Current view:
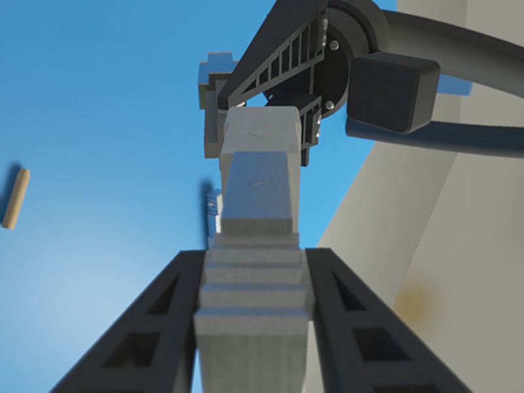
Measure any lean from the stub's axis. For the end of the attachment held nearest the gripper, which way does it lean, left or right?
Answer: left
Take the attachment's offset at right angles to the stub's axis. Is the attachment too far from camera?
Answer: No
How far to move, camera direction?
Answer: 7 mm away from the camera.
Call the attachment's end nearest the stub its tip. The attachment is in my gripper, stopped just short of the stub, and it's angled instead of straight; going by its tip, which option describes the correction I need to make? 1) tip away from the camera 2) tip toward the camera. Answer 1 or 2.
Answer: 2
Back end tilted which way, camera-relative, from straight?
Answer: Toward the camera.
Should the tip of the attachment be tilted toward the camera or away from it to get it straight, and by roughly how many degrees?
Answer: Toward the camera, 3.0°
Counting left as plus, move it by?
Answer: 13 mm
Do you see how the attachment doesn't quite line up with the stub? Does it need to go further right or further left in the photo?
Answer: It needs to go further left.
